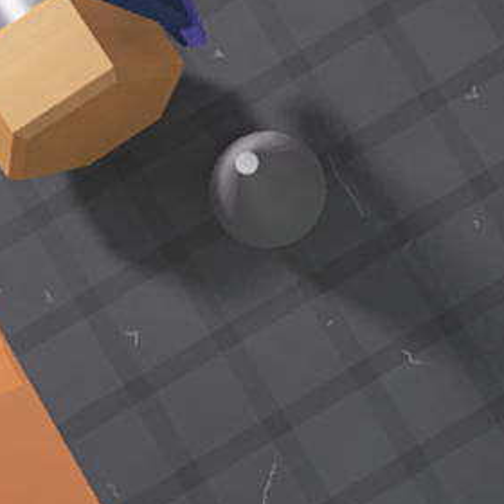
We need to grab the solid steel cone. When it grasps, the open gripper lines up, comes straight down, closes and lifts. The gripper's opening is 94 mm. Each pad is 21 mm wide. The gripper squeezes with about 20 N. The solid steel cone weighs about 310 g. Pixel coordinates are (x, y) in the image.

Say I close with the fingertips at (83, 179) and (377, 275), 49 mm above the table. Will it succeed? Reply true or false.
false
